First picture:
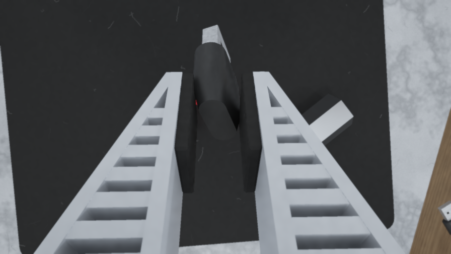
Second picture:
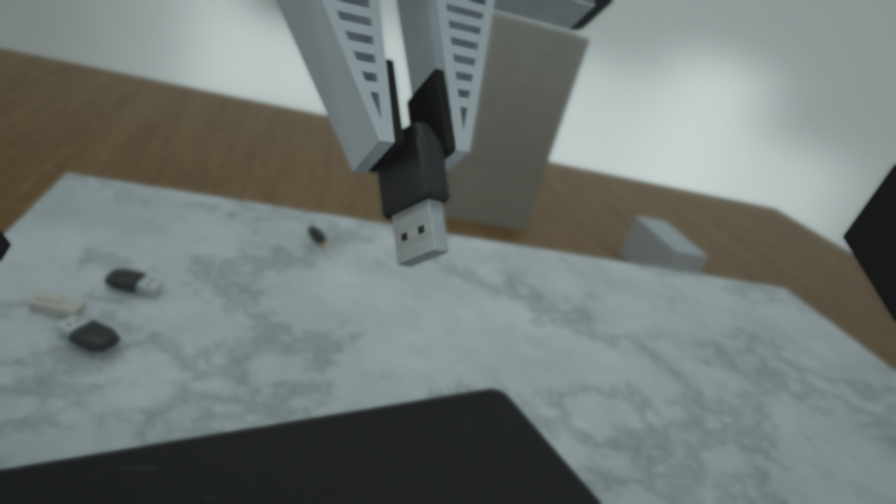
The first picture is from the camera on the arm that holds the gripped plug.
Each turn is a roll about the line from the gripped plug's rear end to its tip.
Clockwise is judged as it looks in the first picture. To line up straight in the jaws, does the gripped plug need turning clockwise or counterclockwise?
Clockwise
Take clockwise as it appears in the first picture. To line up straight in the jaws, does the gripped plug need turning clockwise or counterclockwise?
Clockwise
